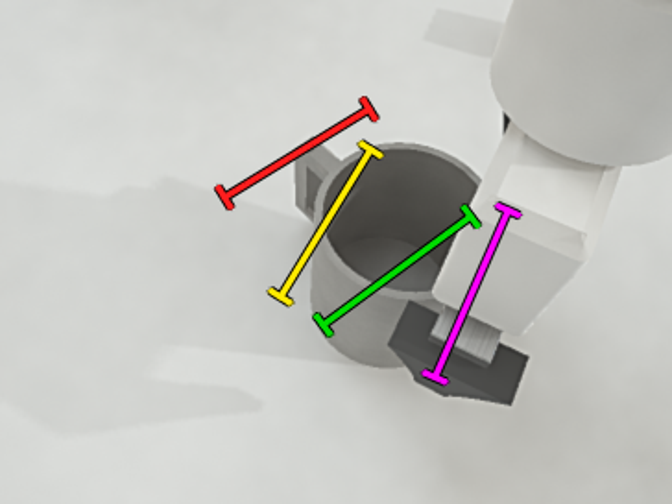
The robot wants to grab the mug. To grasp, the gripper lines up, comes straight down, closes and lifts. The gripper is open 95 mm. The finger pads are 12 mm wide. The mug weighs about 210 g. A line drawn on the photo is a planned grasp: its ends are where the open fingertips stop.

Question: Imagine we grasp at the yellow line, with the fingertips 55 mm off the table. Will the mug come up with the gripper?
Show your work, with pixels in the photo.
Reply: Open fingertips: (280, 296) and (370, 149)
Way in: clear.
The fingers overlap it by 29 mm from their tips.
Width at the pads: 59 mm
Once gripped, the pads press on it head-on.
Weight: about 210 g
Center of mass: (383, 259), 30 mm horizontally from the middle of where it's gripped
The pads can hold that.
Answer: Yes
